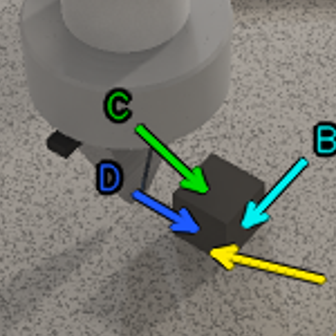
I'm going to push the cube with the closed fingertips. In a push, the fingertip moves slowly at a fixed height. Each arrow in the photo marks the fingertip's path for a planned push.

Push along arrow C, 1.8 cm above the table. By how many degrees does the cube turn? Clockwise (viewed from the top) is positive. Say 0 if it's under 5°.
0
